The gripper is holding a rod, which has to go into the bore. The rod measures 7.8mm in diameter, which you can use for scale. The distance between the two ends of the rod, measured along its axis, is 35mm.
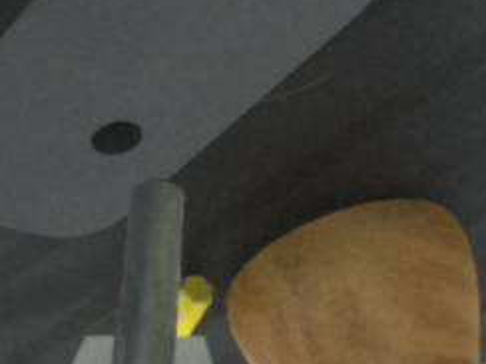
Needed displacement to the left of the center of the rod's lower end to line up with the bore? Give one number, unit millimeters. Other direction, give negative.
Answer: 4
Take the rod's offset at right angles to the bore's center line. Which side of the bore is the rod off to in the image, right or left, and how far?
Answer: Right, 4 mm
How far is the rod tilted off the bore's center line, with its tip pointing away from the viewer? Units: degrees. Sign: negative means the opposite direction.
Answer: -0.3
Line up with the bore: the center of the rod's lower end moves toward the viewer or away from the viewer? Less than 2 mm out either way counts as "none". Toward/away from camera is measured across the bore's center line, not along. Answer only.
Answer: Away
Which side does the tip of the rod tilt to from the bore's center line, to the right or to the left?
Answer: Right
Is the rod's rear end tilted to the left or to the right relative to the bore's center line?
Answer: Left
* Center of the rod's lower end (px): [157, 187]
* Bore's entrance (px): [117, 138]
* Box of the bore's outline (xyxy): [90, 121, 142, 154]
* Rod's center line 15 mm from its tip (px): [151, 280]
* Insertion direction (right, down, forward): [-0.28, -0.74, 0.61]
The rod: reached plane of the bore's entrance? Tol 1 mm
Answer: No
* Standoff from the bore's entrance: 18 mm
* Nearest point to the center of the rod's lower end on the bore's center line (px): [138, 227]
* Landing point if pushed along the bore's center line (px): [133, 96]
